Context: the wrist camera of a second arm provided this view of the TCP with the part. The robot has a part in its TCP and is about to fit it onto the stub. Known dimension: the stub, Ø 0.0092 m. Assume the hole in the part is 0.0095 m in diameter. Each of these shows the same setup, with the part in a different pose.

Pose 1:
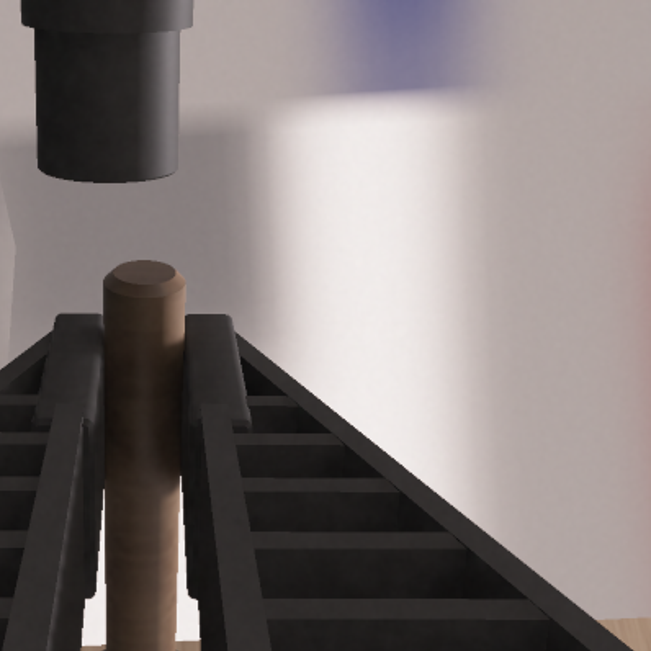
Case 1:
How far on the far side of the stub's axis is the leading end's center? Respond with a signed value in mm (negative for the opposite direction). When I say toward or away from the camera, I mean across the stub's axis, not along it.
-1.5
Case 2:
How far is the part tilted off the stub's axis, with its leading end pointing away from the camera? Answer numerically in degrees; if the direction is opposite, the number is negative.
-7

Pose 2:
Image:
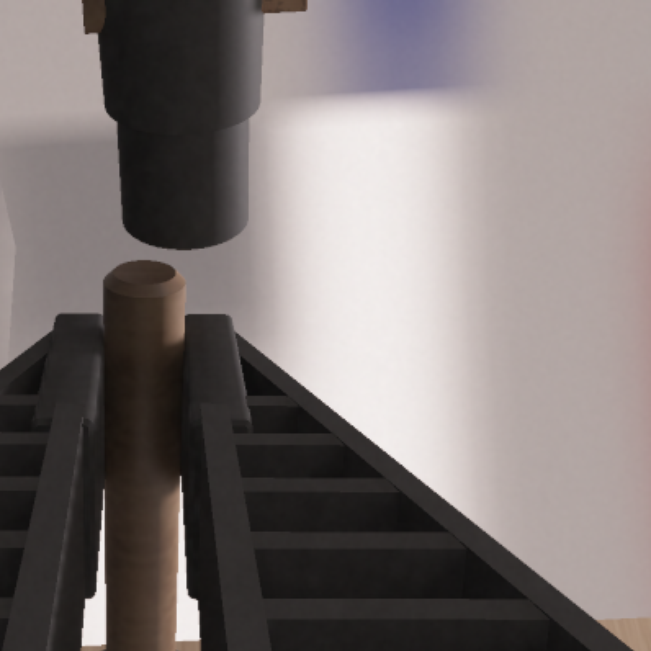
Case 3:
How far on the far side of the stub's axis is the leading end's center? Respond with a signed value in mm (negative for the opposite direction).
10.8
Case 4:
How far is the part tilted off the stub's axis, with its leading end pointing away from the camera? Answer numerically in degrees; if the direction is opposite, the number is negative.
7
